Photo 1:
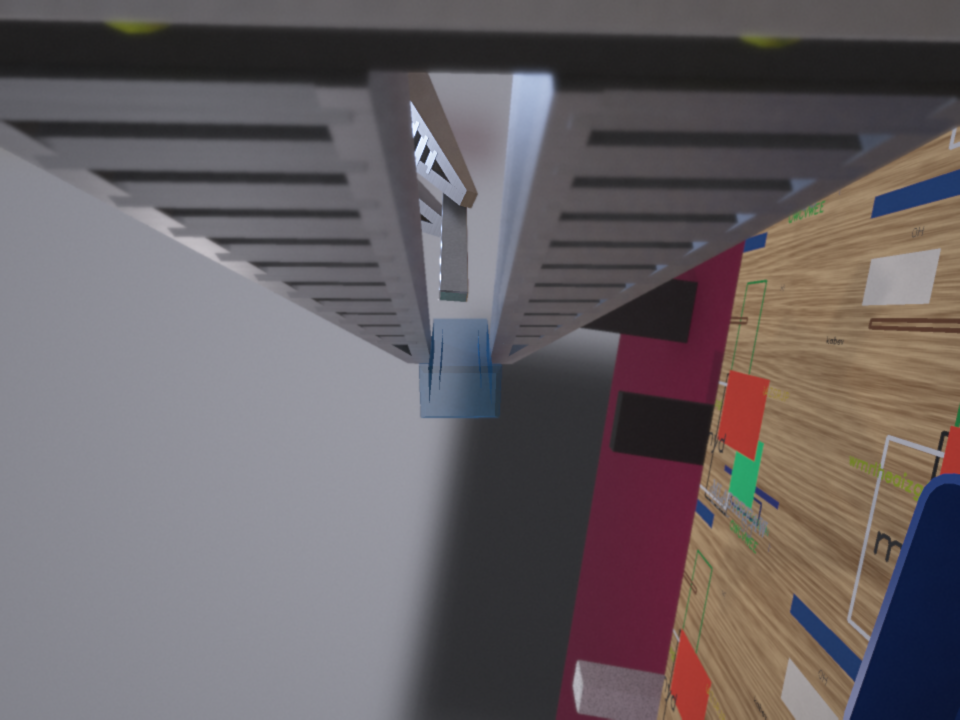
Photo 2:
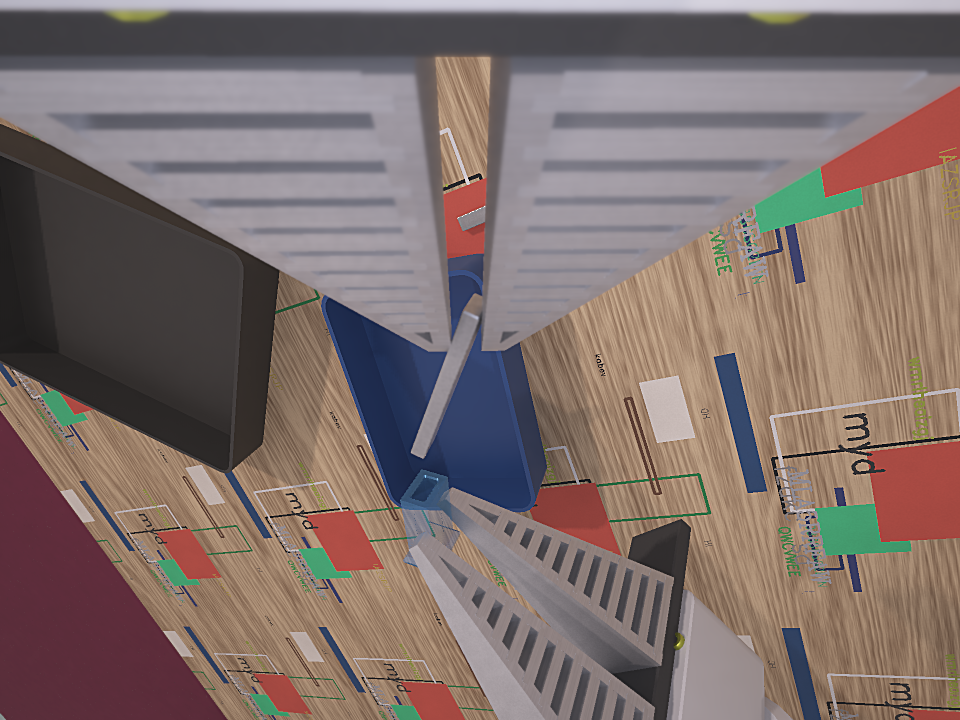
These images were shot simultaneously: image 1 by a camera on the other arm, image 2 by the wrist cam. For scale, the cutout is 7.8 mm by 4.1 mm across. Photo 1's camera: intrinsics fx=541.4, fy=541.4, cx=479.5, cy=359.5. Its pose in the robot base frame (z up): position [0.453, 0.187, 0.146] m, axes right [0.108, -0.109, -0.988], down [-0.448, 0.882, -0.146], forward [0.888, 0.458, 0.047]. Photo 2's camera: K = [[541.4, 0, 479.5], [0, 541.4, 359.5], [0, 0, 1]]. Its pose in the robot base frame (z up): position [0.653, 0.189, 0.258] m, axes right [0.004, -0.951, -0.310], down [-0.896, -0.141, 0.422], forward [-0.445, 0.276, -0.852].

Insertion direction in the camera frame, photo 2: [0.04, 0.83, 0.56]
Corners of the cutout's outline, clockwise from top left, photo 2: [424, 475], [438, 479], [424, 501], [410, 496]
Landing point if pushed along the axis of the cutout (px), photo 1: [452, 325]
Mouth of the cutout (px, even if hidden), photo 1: [460, 334]
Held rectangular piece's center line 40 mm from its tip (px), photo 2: [470, 321]
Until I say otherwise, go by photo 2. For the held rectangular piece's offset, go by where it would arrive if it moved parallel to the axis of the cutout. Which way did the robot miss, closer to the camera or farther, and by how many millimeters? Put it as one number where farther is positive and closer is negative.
-2.7 mm
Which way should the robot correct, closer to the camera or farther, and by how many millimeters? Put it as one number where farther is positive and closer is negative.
+2.7 mm
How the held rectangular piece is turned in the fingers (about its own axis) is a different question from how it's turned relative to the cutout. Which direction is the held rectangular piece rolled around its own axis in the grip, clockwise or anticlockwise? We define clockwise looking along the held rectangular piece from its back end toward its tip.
Clockwise
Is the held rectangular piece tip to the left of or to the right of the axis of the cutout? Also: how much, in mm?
Right, 1.0 mm
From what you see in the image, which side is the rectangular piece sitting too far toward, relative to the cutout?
The right
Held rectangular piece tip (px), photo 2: [422, 446]
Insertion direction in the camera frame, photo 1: [0.03, 0.46, -0.89]
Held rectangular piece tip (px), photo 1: [453, 297]
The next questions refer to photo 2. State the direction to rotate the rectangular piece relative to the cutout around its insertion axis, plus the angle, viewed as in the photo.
clockwise, 5°
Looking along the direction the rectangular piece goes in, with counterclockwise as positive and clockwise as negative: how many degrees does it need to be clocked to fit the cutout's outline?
-5°
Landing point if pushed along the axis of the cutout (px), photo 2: [429, 495]
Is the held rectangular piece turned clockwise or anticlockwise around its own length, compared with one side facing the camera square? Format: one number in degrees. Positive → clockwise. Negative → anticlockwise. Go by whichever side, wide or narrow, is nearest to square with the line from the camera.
6
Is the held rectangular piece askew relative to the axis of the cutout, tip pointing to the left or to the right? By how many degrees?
Left, 18 degrees
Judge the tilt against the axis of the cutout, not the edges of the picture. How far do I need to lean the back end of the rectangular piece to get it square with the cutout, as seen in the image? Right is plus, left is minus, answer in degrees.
-18°
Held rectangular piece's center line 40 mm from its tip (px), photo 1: [454, 204]
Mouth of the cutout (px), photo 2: [424, 488]
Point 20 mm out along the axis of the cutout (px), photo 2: [416, 430]
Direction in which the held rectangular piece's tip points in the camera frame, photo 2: [-0.30, 0.70, 0.65]
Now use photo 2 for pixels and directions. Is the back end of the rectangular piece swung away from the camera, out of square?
No
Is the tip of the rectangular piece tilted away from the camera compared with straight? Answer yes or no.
yes
